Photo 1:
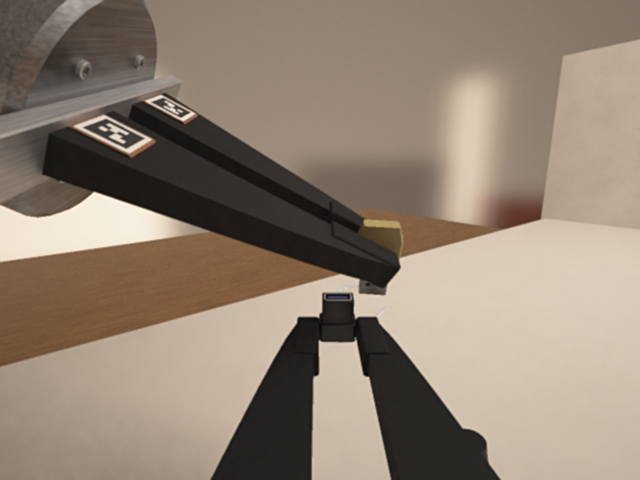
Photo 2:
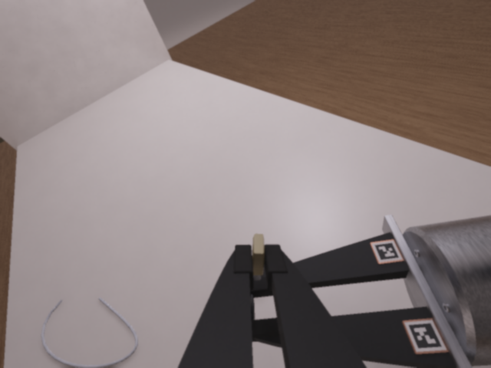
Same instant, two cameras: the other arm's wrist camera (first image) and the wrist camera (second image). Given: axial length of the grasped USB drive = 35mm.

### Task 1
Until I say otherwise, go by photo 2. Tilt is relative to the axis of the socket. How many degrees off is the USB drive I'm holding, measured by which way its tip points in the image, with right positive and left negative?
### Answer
-6°

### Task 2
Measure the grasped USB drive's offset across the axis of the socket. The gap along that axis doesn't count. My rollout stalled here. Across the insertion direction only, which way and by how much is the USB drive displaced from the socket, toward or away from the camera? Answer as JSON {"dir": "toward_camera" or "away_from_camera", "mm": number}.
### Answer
{"dir": "away_from_camera", "mm": 12.6}

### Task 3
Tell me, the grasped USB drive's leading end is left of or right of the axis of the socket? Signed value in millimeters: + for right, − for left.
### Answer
12.6
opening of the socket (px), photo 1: x=337, y=296
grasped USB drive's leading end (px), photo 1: x=371, y=291
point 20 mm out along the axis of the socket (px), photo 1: x=338, y=260
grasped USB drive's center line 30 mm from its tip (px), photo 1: x=380, y=234
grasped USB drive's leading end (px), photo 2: x=256, y=272
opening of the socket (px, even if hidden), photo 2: x=244, y=299
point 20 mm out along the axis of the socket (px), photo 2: x=240, y=287
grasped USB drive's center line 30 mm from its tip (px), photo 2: x=258, y=247
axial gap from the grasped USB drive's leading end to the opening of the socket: 9.6 mm
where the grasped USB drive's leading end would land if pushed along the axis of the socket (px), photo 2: x=257, y=278
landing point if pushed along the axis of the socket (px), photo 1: x=370, y=309
